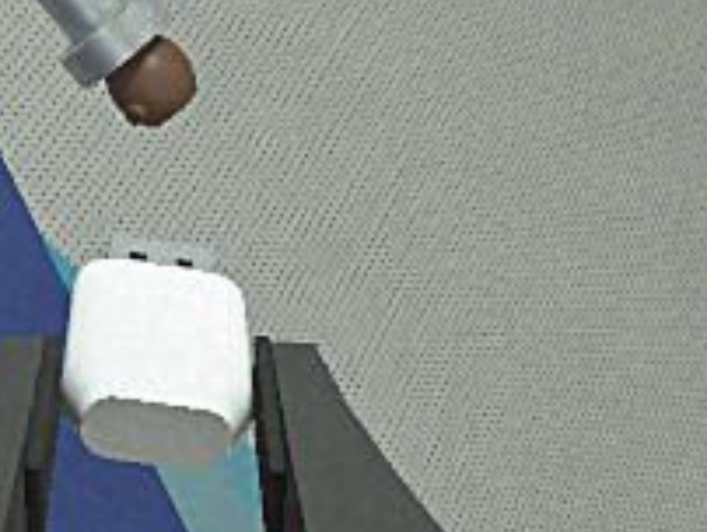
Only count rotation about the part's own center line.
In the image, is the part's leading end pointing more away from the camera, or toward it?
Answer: Away

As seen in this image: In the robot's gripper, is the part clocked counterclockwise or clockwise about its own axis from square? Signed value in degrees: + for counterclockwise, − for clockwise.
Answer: -8.5

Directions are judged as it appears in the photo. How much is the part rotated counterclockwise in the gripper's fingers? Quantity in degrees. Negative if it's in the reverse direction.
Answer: -8.5

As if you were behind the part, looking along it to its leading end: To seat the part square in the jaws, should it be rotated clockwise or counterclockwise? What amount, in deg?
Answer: Counterclockwise, 8.5°

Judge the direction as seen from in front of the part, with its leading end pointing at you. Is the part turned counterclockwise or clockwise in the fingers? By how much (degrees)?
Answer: Counterclockwise, 8.5°
